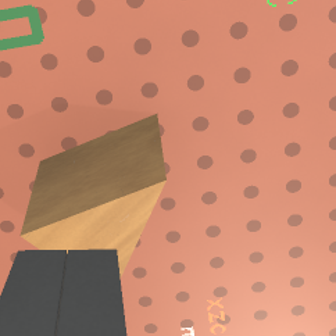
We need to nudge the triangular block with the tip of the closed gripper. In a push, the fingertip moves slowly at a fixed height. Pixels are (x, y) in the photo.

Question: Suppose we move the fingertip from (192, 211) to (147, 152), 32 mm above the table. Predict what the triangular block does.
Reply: It slides, and turns counterclockwise by about 30° (seen from above).
